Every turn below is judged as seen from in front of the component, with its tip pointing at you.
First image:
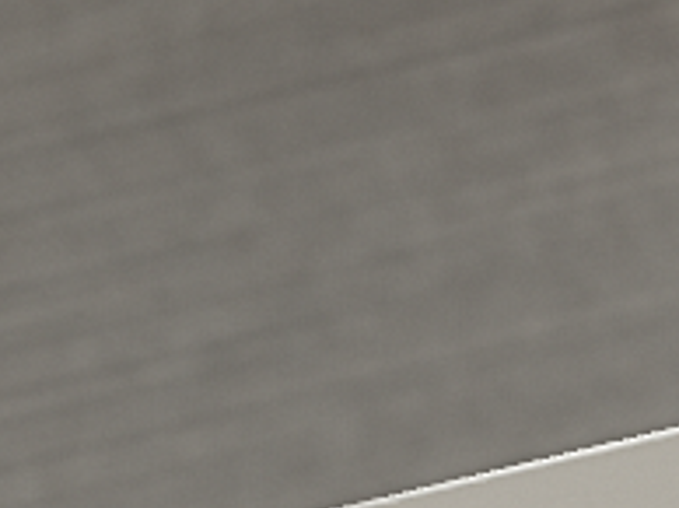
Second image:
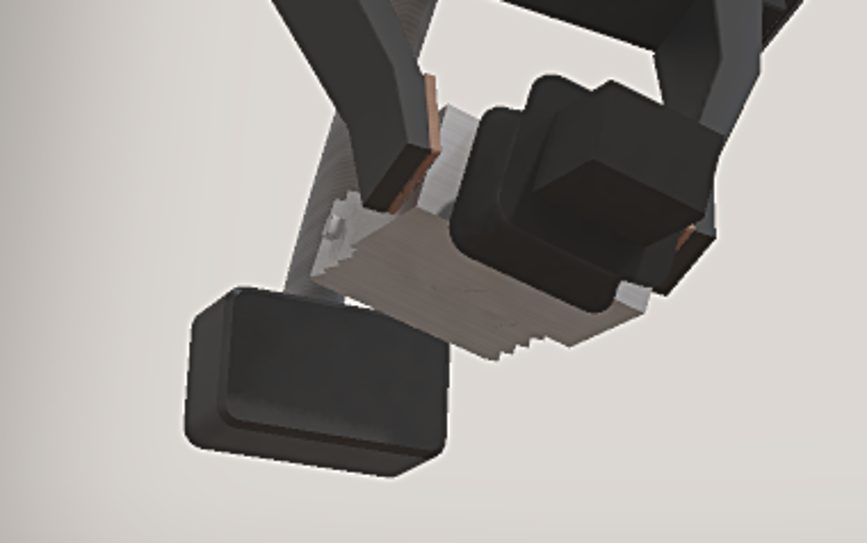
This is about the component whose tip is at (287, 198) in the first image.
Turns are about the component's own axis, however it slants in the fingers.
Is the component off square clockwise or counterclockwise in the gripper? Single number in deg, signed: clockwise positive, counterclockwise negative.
9
